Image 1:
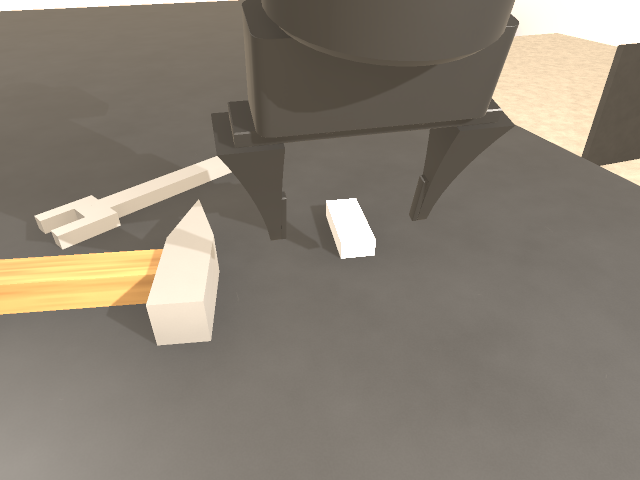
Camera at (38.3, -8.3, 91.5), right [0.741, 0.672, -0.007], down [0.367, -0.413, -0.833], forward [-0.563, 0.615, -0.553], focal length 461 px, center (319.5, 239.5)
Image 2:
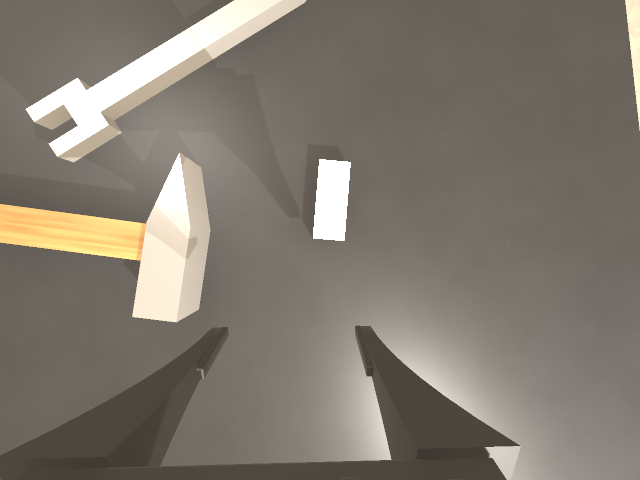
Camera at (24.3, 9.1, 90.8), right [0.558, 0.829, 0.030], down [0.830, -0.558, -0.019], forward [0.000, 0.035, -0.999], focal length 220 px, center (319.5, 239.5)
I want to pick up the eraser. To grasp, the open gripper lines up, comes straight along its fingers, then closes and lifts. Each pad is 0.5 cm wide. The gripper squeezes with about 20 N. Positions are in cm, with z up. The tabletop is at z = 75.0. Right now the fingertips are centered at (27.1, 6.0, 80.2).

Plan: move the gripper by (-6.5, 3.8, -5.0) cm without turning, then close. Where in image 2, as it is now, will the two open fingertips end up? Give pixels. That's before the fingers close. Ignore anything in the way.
(250, 195) and (334, 196)

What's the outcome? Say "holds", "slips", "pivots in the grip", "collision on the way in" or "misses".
collision on the way in

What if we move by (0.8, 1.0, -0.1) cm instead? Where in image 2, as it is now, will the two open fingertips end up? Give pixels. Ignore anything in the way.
(255, 331) and (379, 330)

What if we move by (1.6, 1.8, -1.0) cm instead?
(282, 328) and (396, 327)

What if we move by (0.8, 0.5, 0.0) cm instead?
(246, 339) and (371, 337)

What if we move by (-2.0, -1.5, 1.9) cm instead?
(147, 330) and (303, 329)
